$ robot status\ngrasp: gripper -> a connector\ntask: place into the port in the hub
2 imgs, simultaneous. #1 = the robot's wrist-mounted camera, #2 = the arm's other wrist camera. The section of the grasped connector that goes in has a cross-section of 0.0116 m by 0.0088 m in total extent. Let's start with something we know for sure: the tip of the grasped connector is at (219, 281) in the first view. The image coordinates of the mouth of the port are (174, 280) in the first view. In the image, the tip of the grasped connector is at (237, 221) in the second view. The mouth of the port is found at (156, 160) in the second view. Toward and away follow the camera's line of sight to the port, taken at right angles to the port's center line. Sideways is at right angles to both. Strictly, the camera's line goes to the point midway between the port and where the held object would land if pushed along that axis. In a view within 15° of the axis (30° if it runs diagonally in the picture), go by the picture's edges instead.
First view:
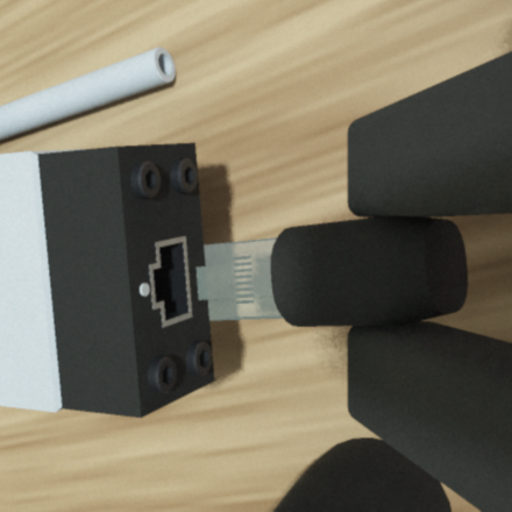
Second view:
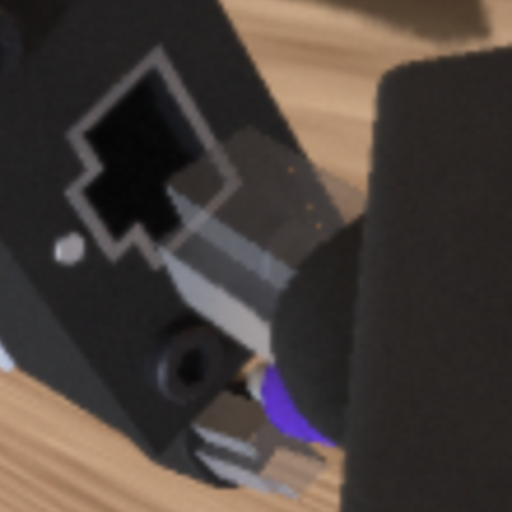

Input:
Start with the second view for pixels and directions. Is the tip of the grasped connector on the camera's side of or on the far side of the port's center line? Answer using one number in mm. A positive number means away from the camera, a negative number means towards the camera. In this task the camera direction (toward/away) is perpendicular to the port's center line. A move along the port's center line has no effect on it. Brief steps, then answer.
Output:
The second view: tip at (237, 221), port at (156, 160)
The first view: tip at (219, 281), port at (174, 280)
Let g be the gap along the axis, d the offset away from the second view's camera, and s the offset downward in the second view
s ≈ 1.3 mm
In the second view it looks 6.1 mm out along the axis: 0.7 g + 0.72 d = 6.1
In the first view it looks 0.1 mm across the axis (down is positive): 0.83 d + 0.56 s = 0.1
Solving: g = 9.5 mm, d = -0.8 mm
Answer: -0.8
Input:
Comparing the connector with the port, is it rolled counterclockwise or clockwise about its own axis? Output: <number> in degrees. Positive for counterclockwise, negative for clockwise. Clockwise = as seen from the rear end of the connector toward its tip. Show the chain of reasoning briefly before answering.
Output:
Across its tip, its midline runs from (182, 261) to (291, 183)
Matched to the port, that would run from (185, 266) to (288, 177)
So it's rolled about 6° clockwise
Answer: -6
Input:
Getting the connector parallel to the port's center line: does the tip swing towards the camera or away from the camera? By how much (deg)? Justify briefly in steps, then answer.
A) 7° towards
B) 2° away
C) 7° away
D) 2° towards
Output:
If it were straight, the connector would be seen about 47° from end-on
It's seen about 40° from end-on
Its rear end leans 47 - 40 = 7° towards the camera, so its tip points away from the camera
Answer: A
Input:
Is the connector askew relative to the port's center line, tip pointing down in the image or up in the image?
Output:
up
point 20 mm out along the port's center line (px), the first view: (283, 281)
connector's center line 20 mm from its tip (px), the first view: (328, 274)
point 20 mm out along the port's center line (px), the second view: (372, 261)
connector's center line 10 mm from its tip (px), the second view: (329, 281)
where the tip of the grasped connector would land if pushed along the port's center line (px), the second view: (140, 174)
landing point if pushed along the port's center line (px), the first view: (169, 281)
